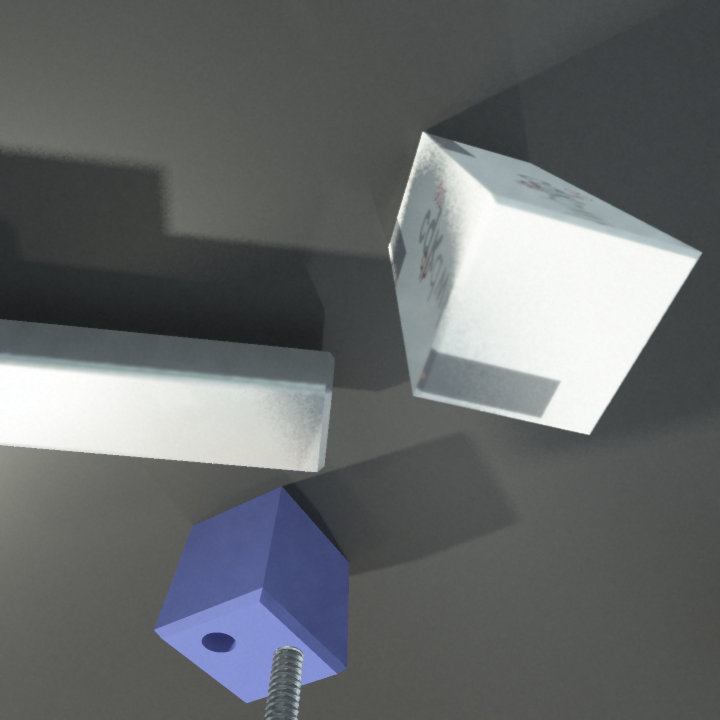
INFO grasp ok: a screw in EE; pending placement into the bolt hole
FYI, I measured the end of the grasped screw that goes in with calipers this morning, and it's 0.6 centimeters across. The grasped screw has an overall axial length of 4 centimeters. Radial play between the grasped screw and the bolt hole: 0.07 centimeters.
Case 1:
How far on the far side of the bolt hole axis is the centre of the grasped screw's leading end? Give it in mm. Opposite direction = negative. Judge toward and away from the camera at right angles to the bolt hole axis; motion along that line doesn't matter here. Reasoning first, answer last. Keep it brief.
Tip at [288, 653], bolt hole at [219, 642]
Gap along the axis ≈ 7.1 mm
Pushed straight in, it lands at [293, 618]
Its miss has a component of 32.9 px to the near side
Scale that way ≈ 2.83 px/mm
Offset = 32.9 / 2.83 = 11.6 mm
Answer: -11.6
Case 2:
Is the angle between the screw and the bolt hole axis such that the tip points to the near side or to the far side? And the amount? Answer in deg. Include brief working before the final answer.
If it were straight, the screw would be seen about 61° from end-on
It's seen about 61° from end-on
Its tail end leans 61 - 61 = 0°
Answer: 0 degrees
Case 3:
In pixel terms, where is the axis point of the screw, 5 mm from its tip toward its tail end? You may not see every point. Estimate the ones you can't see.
[285, 681]
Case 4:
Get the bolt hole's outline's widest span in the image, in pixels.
35
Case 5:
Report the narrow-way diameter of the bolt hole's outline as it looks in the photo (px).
20
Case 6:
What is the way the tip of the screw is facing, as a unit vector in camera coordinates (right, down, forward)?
[0.00, -0.50, 0.87]
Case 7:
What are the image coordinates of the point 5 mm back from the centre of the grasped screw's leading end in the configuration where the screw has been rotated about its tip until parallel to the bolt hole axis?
[285, 681]
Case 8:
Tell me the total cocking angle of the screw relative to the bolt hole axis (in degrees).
0
